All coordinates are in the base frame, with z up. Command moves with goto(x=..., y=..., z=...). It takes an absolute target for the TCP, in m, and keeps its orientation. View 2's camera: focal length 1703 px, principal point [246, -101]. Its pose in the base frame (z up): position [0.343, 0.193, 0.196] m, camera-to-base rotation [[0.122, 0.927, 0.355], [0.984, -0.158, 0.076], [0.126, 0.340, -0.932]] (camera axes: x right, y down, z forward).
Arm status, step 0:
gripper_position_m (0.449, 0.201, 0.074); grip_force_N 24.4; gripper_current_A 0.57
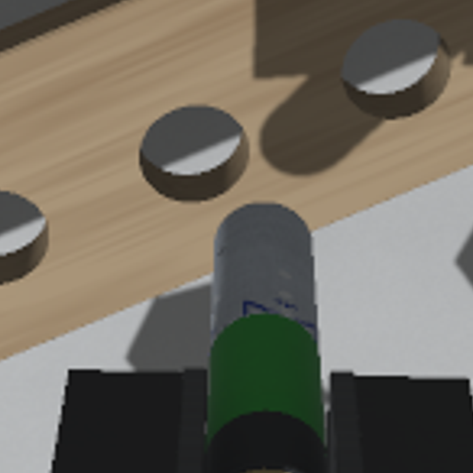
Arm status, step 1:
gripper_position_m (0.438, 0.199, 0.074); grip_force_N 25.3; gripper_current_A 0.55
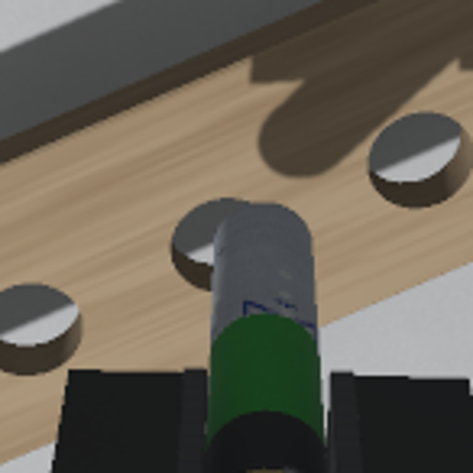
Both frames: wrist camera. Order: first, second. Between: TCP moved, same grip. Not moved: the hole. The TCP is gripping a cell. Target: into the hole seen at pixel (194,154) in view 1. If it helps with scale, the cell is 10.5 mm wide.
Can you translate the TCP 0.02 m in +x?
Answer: goto(x=0.458, y=0.199, z=0.074)
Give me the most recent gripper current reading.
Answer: 0.55 A
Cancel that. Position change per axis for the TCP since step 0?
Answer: (-0.011, -0.002, 0.000)
